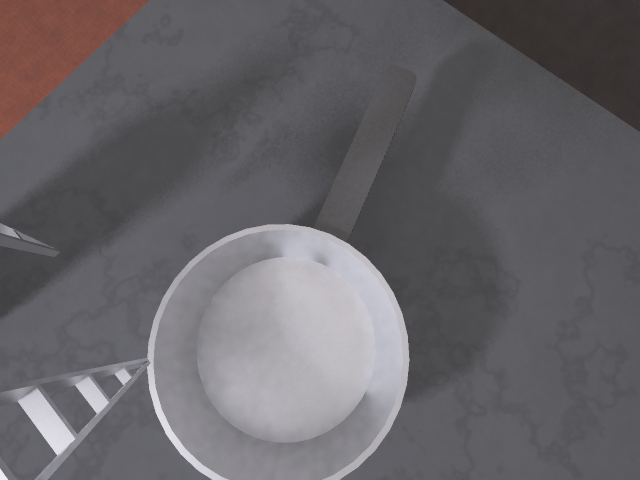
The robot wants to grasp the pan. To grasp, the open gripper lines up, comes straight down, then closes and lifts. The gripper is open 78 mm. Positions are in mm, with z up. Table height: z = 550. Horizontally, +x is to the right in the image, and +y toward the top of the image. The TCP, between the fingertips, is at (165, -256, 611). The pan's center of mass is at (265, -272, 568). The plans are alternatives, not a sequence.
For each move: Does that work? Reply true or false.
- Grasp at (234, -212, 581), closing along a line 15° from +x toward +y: false
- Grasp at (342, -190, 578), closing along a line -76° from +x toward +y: false
